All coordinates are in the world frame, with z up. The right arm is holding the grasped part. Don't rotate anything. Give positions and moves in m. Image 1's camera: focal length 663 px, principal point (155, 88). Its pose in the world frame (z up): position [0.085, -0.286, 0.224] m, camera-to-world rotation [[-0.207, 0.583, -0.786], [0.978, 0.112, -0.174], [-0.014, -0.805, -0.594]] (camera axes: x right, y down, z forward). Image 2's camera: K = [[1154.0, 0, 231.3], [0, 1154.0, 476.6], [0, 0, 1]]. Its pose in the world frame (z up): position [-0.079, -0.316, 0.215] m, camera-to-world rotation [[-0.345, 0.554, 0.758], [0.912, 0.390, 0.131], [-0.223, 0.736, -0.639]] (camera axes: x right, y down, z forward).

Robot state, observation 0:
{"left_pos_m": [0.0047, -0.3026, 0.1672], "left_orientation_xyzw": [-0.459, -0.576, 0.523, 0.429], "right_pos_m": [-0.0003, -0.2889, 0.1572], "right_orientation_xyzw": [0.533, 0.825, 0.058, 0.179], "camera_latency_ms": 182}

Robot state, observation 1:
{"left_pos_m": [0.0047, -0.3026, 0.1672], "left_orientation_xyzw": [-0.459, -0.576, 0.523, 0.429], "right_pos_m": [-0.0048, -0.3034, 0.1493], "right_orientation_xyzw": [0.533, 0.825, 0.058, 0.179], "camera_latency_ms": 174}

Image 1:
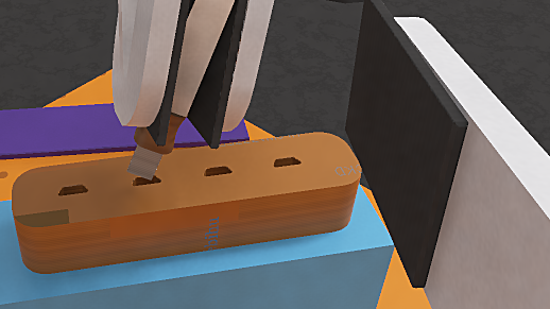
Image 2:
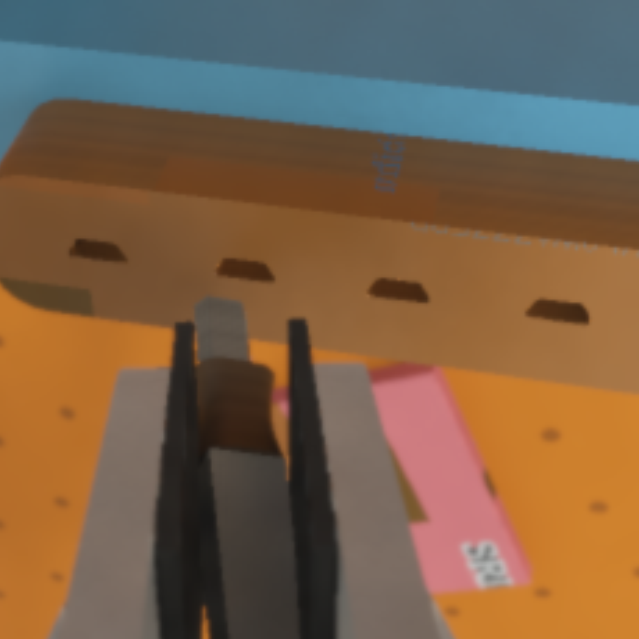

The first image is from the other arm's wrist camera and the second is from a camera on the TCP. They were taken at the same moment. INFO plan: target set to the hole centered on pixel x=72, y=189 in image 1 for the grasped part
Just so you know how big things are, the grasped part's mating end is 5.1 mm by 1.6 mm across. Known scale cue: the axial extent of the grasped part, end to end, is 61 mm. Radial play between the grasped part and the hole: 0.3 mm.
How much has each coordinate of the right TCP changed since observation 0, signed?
[-0.0045, -0.0145, -0.0079]
